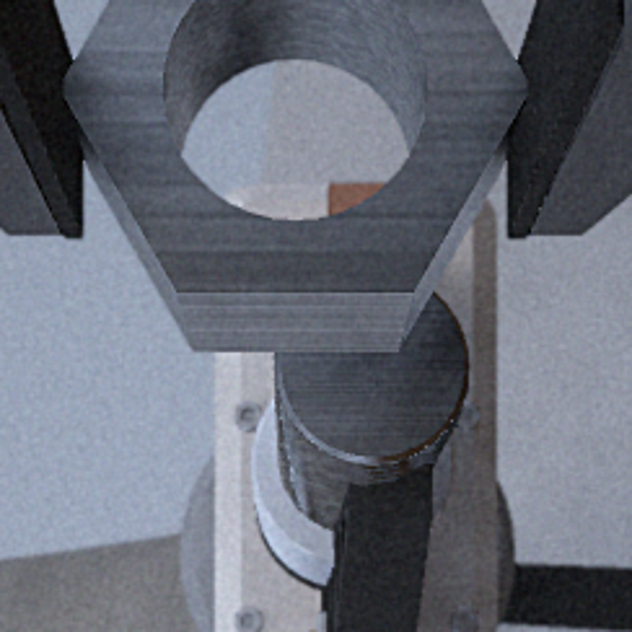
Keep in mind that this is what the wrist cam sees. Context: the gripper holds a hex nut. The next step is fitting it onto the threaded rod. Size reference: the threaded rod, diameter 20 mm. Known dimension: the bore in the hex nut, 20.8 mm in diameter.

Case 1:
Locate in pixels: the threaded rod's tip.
(373, 365)
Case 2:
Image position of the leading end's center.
(295, 174)
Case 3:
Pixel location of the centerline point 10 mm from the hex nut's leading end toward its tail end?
(295, 126)
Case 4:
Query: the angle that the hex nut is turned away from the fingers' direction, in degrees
0
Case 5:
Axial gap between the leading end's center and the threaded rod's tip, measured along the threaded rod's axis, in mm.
12 mm
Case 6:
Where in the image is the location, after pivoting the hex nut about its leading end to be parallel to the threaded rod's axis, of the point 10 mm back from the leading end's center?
(295, 126)
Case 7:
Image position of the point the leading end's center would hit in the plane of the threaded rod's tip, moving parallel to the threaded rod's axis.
(295, 223)
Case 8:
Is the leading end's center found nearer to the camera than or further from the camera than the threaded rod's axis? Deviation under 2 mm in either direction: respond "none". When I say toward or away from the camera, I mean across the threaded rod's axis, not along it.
further
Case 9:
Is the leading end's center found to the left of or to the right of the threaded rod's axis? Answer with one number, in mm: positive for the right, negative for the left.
-9
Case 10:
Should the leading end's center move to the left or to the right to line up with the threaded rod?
right
